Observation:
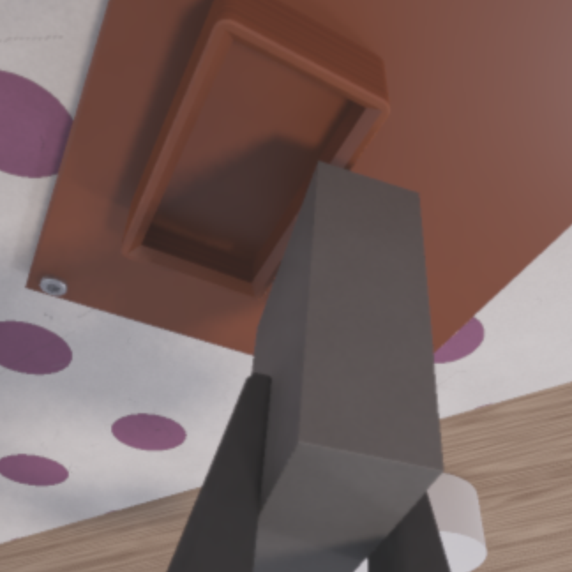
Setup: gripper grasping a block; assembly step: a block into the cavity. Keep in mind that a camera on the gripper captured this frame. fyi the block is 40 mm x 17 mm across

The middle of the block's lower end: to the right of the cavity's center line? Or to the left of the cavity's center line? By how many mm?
15.5 mm right
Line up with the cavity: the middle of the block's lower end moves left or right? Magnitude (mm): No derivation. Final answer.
15.5 mm left
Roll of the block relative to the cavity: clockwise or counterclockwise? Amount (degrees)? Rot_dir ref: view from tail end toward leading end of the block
10 deg counterclockwise
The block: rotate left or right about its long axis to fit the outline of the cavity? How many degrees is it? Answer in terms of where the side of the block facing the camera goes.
10 deg right
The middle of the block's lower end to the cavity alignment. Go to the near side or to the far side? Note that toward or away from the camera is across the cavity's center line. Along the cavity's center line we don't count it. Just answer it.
near side
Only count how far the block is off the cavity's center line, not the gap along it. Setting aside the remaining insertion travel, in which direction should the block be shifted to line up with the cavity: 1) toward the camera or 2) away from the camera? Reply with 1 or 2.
1
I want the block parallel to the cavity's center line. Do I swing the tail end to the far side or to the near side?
far side
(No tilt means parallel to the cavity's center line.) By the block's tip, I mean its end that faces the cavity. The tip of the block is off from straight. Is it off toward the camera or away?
away
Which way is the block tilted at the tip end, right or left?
Right
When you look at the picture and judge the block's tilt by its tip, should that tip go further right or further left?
The tip should go further left.
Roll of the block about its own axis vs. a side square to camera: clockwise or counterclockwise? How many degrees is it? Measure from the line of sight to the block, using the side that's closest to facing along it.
16 deg clockwise
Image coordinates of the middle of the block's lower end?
(330, 266)
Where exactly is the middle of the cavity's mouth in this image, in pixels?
(243, 188)
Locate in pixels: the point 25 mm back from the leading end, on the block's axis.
(325, 374)
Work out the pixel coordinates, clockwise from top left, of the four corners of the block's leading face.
(318, 160), (419, 192), (339, 346), (257, 326)
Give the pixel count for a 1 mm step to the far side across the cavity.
4.7
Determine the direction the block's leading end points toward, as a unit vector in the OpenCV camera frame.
[0.00, -0.77, 0.64]
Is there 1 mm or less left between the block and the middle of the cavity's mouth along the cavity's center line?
no
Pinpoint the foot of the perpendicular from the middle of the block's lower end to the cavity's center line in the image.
(240, 221)
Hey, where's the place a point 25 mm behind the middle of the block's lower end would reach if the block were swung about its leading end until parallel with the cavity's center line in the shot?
(333, 380)
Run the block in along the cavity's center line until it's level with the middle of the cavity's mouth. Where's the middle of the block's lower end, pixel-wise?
(329, 234)
